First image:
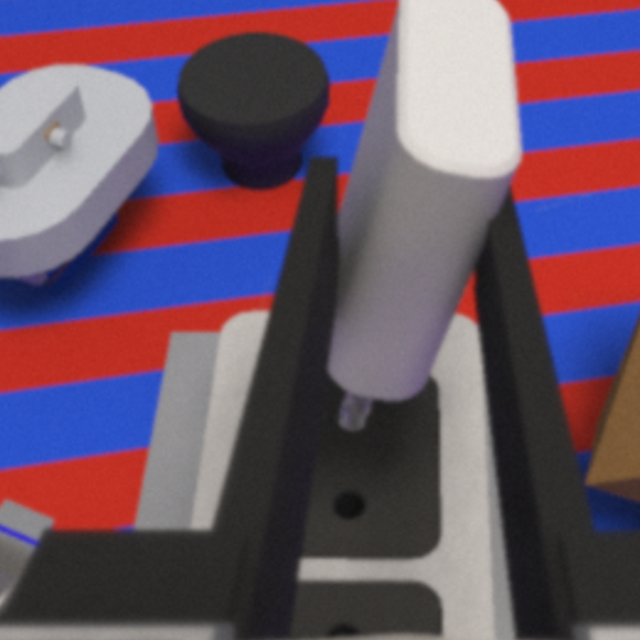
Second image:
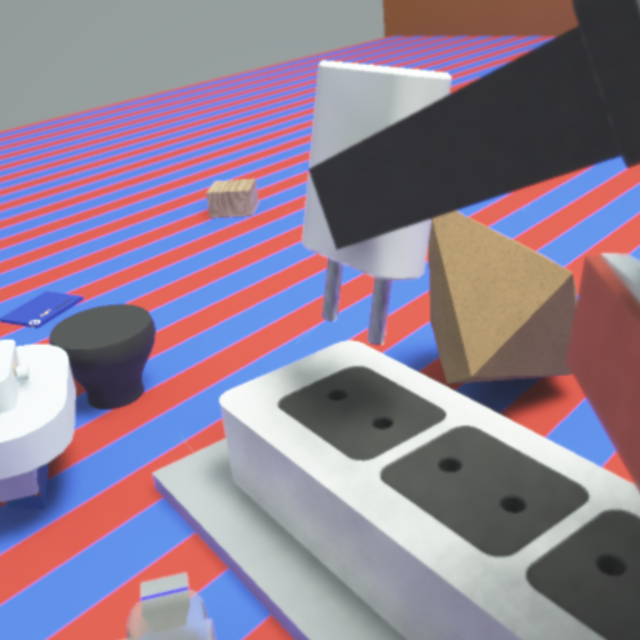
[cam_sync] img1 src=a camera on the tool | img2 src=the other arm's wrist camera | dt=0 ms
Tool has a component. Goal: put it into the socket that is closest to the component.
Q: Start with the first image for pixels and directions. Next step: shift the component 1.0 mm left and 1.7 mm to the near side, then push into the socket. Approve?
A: Not yet. Swing the component's back end 13° left, pivoting on its tip. Then make that move, and push it straight in.

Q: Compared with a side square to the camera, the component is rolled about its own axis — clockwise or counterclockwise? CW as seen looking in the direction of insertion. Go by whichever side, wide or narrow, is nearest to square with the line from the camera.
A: Counterclockwise

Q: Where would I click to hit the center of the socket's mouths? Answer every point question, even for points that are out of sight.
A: (351, 457)

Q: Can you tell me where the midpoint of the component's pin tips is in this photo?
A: (353, 372)

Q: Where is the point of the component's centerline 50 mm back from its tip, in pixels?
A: (428, 156)

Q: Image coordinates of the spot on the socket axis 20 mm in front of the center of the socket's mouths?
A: (348, 390)

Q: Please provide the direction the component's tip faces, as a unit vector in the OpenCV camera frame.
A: [-0.25, 0.67, 0.70]

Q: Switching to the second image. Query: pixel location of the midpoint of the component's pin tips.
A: (351, 330)

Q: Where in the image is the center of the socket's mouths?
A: (359, 408)

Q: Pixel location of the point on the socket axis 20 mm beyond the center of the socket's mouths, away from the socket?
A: (354, 342)

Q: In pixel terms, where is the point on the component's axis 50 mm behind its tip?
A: (374, 136)

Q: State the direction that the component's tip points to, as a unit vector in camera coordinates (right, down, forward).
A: [-0.09, 0.95, 0.29]

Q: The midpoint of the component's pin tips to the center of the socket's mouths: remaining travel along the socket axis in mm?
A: 22.6 mm

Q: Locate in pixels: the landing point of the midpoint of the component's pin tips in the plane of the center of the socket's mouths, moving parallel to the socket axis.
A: (357, 404)

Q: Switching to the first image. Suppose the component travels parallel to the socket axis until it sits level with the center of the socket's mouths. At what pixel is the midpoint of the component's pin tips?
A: (356, 449)

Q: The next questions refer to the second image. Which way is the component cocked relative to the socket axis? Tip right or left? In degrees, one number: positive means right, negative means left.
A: -11

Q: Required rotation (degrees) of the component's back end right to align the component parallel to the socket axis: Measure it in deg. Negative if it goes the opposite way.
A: -11
